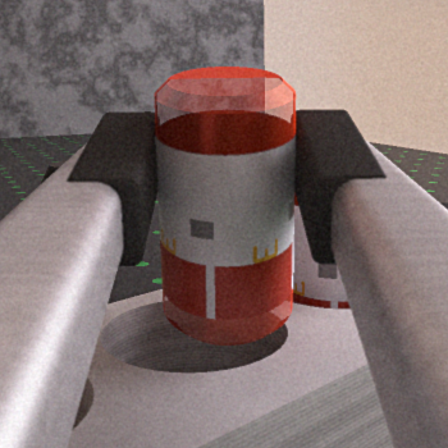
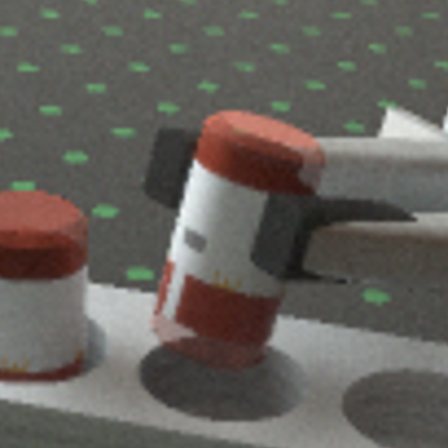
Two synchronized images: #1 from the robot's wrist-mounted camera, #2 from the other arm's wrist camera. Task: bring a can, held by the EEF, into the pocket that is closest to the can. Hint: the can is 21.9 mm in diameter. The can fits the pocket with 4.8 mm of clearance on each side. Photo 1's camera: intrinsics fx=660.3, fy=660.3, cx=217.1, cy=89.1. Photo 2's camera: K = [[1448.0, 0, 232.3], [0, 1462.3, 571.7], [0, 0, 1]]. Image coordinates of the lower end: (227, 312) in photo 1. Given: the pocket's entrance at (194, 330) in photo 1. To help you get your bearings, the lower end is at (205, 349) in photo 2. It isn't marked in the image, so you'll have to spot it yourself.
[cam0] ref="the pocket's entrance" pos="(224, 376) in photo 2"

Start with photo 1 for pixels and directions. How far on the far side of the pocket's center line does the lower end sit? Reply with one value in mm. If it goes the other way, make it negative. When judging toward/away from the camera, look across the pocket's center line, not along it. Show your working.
Photo 1: lower end at (227, 312), pocket at (194, 330)
Photo 2: lower end at (205, 349), pocket at (224, 376)
Let g be the gap along the axis, d the offset away from photo 1's camera, and s the offset to the right in photo 1
s ≈ 5.7 mm
In photo 1 it looks 2.8 mm out along the axis: 0.93 g + 0.37 d - 0.01 s = 2.8
In photo 2 it looks -3.9 mm across the axis (right is positive): -0.75 d - 0.66 s = -3.9
Solving: g = 3.0 mm, d = 0.2 mm
Final answer: 0.2
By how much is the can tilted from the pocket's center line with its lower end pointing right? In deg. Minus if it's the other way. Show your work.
Lower end at (227, 312)
30 mm back along its center line: (225, 146)
If it were straight, that would be at (225, 136)
The difference has a component of 1.3 px left
At about 6.11 px/mm, that's 1.3 / 6.11 = 0.2 mm
Its upper end leans asin(0.2 / 30) = 0° that way
Final answer: 0
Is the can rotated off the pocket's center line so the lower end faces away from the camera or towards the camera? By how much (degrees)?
Away, 14 degrees
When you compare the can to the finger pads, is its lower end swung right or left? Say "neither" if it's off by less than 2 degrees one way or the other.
neither
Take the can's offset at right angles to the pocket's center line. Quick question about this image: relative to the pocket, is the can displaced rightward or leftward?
It's displaced rightward.
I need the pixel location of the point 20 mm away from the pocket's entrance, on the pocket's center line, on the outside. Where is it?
(193, 213)
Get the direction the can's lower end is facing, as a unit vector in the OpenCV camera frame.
[0.02, 0.96, 0.27]
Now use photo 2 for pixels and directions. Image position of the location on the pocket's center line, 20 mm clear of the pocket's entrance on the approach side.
(234, 275)
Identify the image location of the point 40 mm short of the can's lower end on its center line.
(268, 133)
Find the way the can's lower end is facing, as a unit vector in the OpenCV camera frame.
[-0.28, 0.85, 0.46]
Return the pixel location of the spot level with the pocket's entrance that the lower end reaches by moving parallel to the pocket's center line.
(204, 363)
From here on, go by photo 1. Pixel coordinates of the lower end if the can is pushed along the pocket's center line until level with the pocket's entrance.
(228, 329)
